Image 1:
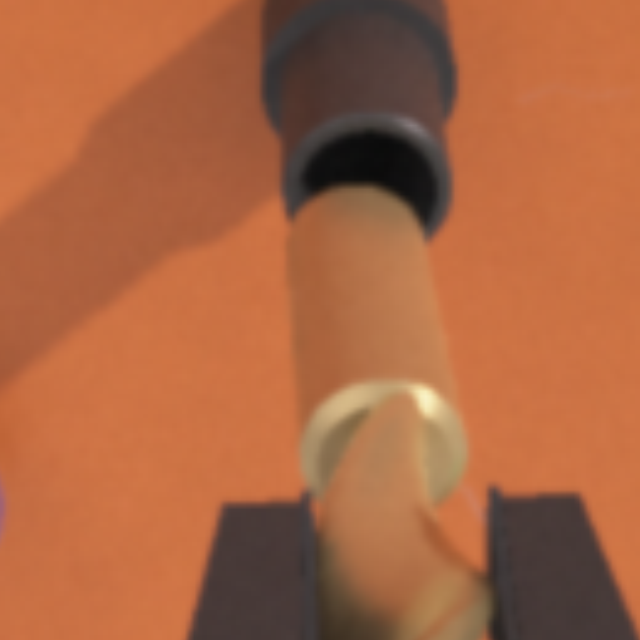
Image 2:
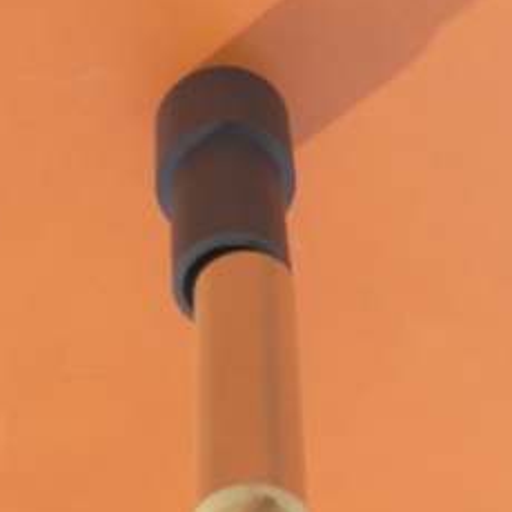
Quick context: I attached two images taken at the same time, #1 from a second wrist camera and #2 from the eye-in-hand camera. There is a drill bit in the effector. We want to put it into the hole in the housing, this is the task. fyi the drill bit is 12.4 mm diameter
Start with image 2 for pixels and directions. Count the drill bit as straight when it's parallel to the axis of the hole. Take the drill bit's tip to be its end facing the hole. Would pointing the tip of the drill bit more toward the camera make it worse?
Yes
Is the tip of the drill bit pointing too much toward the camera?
Yes
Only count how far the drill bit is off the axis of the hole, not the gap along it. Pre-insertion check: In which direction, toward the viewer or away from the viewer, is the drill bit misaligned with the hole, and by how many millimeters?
Toward the viewer, 3 mm
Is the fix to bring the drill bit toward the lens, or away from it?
Away from the lens, 3 mm.
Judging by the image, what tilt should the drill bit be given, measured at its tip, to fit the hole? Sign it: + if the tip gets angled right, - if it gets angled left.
-1.8°
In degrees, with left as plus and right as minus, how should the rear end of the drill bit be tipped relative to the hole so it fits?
-1.8°
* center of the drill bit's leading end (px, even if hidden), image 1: (353, 246)
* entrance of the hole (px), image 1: (367, 193)
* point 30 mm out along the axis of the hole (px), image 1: (381, 369)
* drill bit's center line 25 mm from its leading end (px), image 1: (371, 372)
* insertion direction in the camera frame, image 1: [-0.01, -0.55, 0.84]
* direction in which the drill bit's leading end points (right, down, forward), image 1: [-0.03, -0.48, 0.88]
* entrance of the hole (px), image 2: (232, 286)
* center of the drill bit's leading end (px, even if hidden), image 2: (245, 284)
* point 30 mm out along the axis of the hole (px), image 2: (242, 444)
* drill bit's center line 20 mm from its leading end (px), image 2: (247, 400)
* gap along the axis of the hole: 4 mm
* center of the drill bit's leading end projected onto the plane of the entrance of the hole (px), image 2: (243, 265)
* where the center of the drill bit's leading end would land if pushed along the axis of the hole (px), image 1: (352, 224)
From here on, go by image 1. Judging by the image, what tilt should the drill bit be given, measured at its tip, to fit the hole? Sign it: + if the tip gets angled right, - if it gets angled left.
1.8°
